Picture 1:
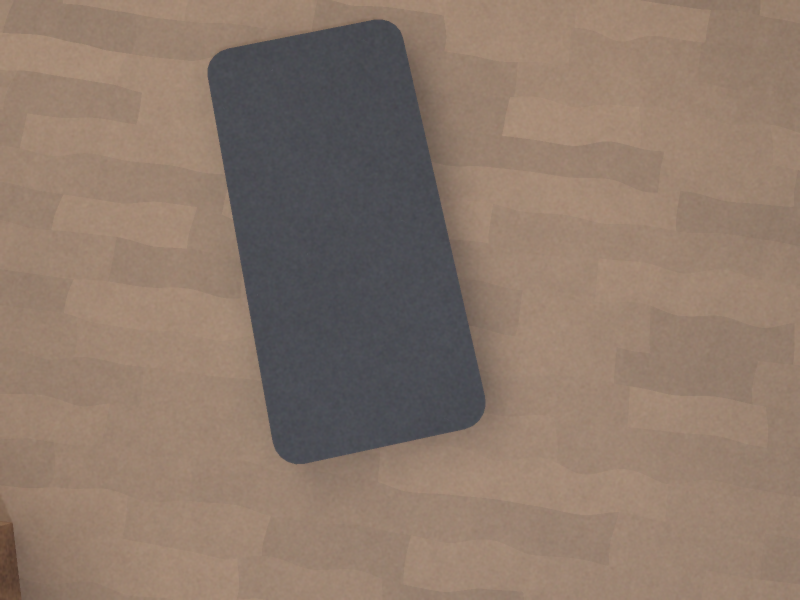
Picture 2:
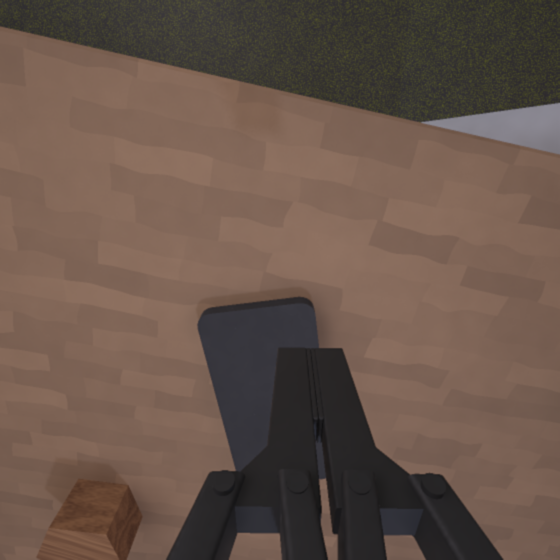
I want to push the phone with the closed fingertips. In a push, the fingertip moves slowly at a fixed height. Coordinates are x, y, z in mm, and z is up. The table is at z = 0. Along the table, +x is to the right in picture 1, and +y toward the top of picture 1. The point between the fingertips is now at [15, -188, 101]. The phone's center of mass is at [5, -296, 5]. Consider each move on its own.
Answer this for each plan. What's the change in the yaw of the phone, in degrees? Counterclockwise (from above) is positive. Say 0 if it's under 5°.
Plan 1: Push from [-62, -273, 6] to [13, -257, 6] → -35
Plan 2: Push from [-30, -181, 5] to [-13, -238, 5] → 0
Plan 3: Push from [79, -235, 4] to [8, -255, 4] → 20
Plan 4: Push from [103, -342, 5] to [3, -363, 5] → -33
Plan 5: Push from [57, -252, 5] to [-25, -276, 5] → 40
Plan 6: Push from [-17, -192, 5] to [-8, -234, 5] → 0
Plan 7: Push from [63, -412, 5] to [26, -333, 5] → 0
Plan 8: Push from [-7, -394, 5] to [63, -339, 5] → 20
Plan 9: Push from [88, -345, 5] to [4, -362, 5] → -32
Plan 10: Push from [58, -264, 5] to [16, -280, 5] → 12
